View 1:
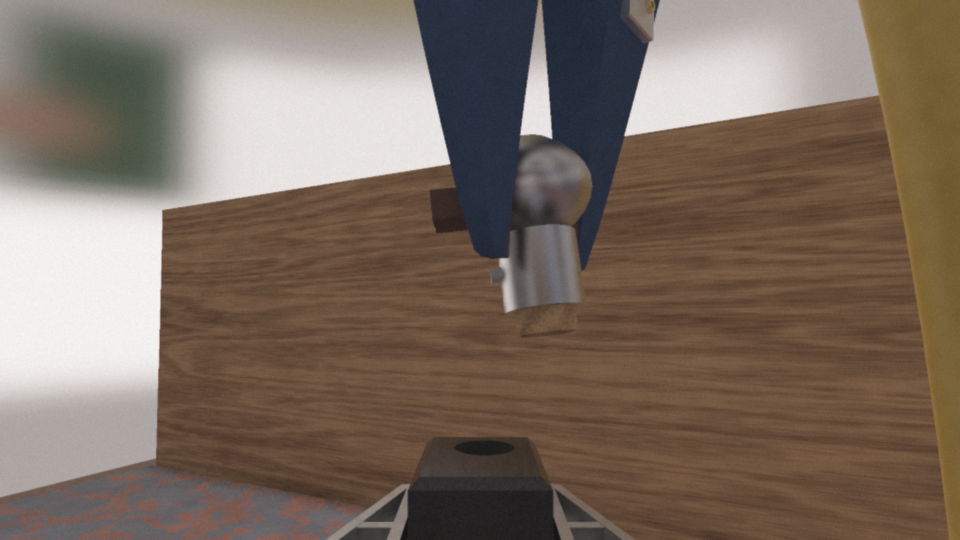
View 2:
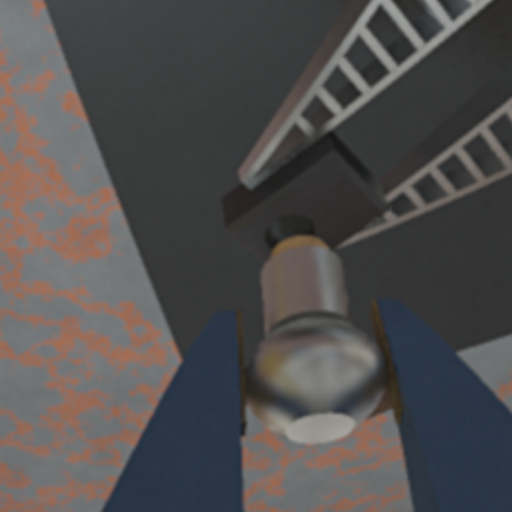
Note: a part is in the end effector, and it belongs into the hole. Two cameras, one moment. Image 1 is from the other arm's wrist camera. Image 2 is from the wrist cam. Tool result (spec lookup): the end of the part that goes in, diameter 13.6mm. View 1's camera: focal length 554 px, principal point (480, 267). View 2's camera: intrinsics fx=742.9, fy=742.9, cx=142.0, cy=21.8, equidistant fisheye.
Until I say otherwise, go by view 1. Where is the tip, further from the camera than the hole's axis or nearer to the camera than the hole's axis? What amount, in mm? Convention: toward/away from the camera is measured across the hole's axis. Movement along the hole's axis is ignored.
7.6 mm nearer
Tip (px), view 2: (299, 254)
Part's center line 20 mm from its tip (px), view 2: (308, 324)
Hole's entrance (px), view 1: (484, 447)
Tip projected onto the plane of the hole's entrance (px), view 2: (283, 186)
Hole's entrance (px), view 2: (290, 234)

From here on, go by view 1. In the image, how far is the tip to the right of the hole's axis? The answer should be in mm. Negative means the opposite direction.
14.8
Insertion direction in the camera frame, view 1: [0.00, 1.00, -0.07]
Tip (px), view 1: (548, 333)
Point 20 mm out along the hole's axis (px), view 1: (484, 362)

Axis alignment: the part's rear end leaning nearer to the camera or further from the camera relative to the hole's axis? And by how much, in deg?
7° further

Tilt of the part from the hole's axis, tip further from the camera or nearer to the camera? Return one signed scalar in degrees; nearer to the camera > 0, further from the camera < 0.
7
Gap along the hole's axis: 27.2 mm

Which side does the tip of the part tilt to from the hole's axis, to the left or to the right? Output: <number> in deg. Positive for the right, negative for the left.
6
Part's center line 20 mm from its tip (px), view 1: (537, 248)
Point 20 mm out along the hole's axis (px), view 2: (301, 283)
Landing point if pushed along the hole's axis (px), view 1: (549, 457)

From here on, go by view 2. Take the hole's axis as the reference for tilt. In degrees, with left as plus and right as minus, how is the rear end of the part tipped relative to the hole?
+4°
